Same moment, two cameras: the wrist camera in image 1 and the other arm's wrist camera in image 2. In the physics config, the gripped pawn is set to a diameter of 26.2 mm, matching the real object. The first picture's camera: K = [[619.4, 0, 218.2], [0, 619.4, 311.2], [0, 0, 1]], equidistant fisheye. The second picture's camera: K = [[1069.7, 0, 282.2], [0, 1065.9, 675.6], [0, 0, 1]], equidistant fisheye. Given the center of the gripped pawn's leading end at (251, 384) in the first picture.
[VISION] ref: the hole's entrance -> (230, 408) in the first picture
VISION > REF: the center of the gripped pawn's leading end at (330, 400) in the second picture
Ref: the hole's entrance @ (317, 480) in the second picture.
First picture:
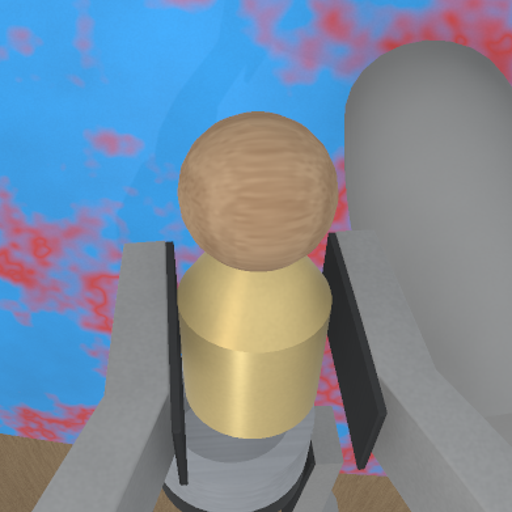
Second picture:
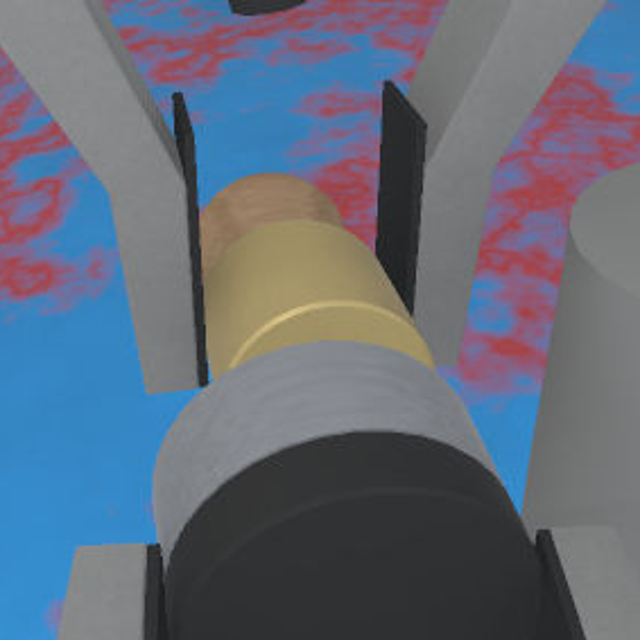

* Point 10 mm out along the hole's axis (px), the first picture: (230, 381)
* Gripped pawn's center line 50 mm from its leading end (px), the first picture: (258, 167)
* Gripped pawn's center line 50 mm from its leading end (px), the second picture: (266, 236)
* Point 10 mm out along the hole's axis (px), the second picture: (301, 428)
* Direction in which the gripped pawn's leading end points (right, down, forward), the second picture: [0.16, 0.72, -0.68]
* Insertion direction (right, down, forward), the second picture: [0.16, 0.75, -0.64]
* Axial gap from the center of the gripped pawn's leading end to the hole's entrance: 11.8 mm
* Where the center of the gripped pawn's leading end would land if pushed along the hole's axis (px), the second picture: (352, 460)
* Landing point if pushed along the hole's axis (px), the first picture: (249, 416)

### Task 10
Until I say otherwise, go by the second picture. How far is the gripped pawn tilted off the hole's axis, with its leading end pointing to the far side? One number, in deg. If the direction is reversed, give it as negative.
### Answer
-3

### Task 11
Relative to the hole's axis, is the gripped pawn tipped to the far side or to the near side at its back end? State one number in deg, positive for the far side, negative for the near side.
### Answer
3

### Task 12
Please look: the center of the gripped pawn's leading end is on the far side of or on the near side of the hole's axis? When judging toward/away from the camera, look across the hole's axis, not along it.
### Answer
Near side
